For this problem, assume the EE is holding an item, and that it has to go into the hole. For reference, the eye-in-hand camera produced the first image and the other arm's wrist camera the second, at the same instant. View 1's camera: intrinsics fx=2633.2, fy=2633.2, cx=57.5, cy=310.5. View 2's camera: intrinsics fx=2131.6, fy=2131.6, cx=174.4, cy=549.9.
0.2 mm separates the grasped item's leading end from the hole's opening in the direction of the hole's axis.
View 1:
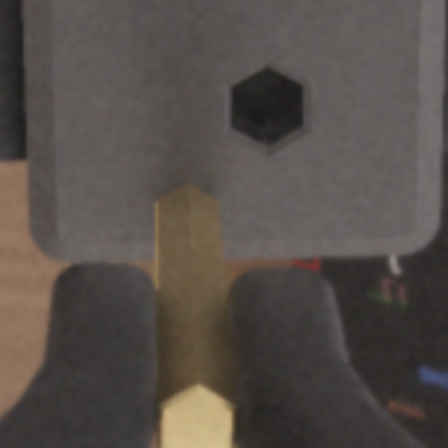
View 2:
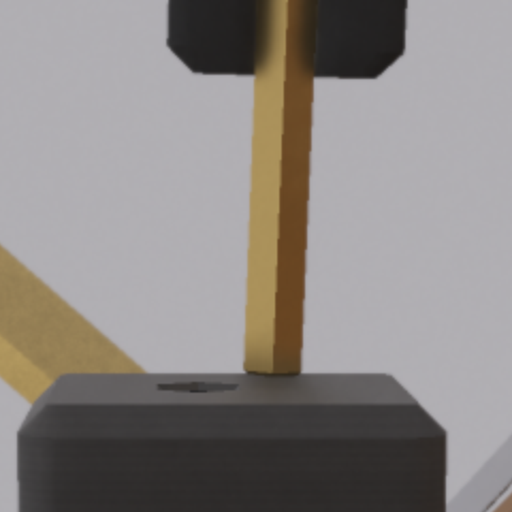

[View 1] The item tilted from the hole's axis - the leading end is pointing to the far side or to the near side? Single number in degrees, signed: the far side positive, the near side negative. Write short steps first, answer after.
If it were straight, the item would be seen about 17° from end-on
It's seen about 16° from end-on
Its tail end leans 17 - 16 = 1° to the near side, so its leading end points to the far side
So: 1
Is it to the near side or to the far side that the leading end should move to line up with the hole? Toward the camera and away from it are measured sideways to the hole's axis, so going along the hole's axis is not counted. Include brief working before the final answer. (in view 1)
View 1: leading end at x=186, y=216, hole at x=267, y=108
View 2: leading end at x=272, y=373, hole at x=198, y=387
Let g be the gap along the axis, d the offset away from view 1's camera, and s the offset to the right in view 1
s ≈ -7.6 mm
In view 1 it looks 6.0 mm out along the axis: 0.26 g + 0.96 d + 0.07 s = 6.0
In view 2 it looks 1.1 mm out along the axis: 0.99 g + 0.11 d - 0.02 s = 1.1
Solving: g = 0.2 mm, d = 6.7 mm
So: near side
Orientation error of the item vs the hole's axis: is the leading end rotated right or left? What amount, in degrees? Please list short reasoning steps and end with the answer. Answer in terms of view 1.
Leading end at x=186, y=216
30 mm back along its center line: x=192, y=342
If it were straight, that would be at x=207, y=350
The difference has a component of 12.5 px left
At about 15.52 px/mm, that's 12.5 / 15.52 = 0.8 mm
Its tail end leans asin(0.8 / 30) = 2° that way, so its leading end points right
So: right, 2°
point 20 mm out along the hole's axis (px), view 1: x=289, y=182
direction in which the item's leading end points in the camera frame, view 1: [0.03, -0.30, 0.95]
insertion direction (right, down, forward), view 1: [0.00, -0.32, 0.95]
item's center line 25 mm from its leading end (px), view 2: x=284, y=58
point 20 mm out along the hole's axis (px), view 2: x=198, y=124
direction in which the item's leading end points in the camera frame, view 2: [-0.03, 0.98, 0.20]
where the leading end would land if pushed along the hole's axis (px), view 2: x=272, y=376
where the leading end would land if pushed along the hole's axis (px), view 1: x=186, y=215
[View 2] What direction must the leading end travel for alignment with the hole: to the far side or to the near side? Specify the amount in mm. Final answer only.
near side, 8.4 mm
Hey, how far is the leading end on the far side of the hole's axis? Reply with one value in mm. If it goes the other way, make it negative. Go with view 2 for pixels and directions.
8.4
